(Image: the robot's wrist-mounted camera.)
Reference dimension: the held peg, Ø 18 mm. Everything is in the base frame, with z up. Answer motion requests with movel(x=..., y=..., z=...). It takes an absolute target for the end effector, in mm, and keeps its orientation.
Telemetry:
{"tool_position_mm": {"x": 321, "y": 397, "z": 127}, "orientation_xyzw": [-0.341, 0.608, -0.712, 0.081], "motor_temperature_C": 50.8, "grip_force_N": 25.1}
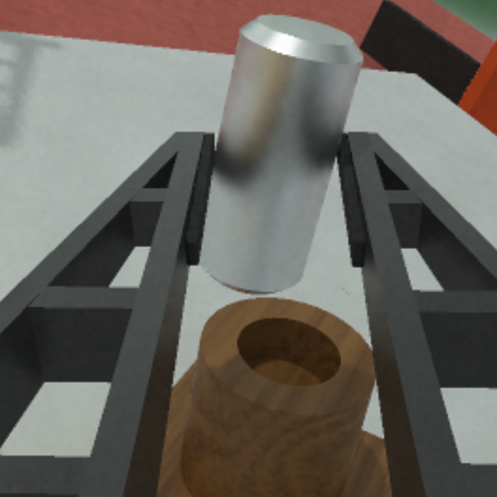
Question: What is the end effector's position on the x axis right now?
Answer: 321
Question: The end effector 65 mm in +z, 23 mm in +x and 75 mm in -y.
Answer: movel(x=344, y=322, z=192)
